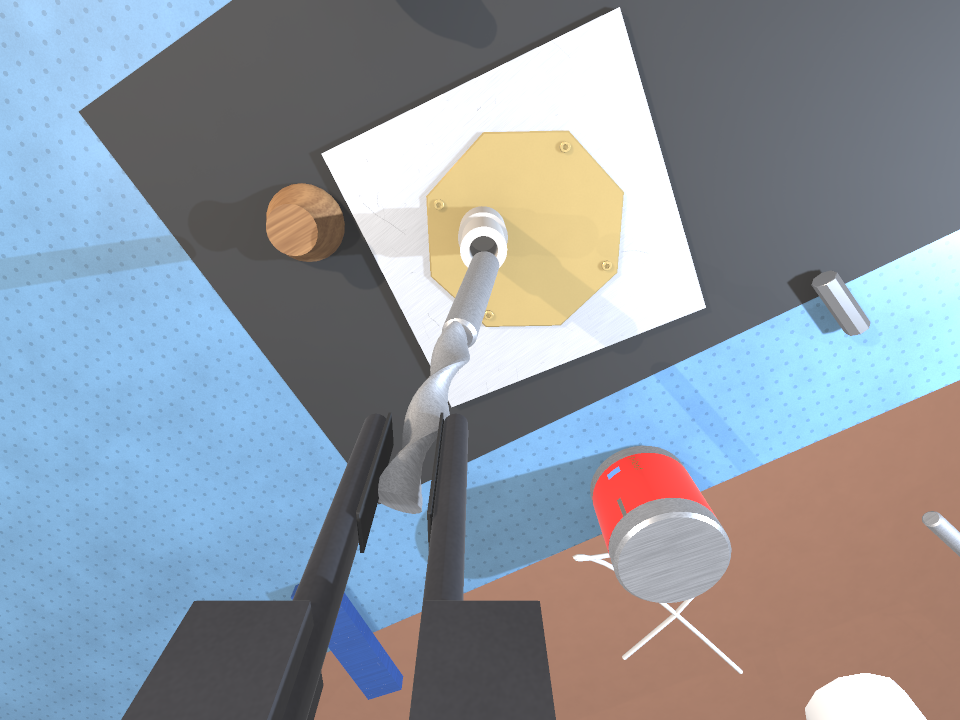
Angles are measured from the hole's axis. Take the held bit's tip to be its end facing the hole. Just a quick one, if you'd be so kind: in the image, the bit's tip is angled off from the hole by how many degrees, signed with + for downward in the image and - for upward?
-12°
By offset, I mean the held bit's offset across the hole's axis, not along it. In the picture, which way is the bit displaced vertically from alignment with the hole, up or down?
Down
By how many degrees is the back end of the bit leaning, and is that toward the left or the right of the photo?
10°, toward the left.
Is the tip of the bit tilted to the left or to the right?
The tip is tilted to the right.
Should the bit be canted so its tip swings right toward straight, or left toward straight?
Left
